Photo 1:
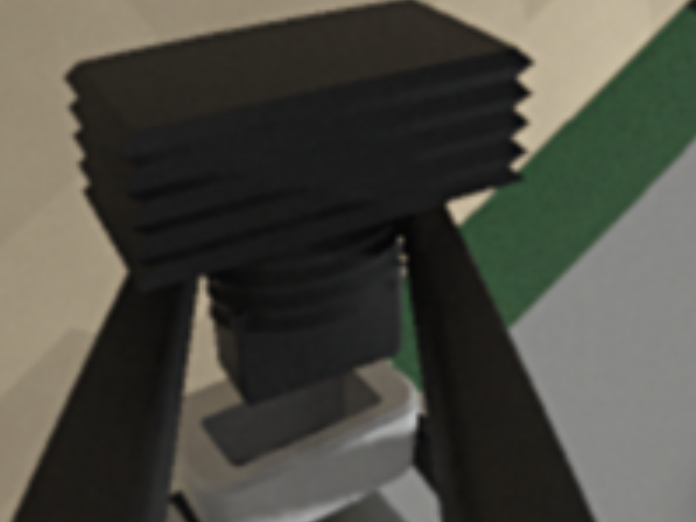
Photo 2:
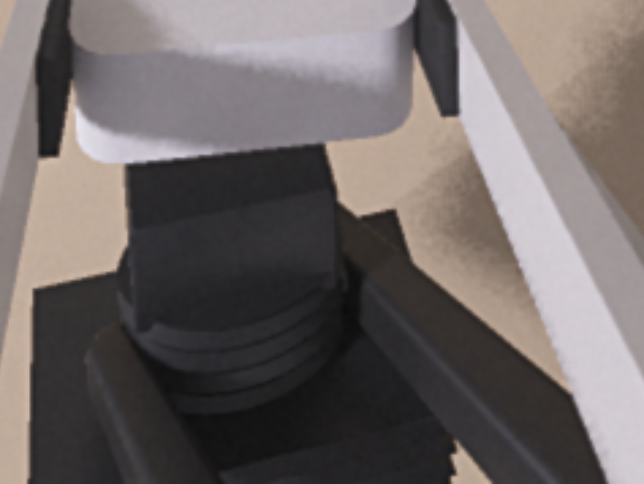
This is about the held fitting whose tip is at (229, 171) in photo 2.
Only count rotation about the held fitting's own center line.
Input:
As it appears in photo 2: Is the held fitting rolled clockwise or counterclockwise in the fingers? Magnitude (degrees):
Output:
26° clockwise
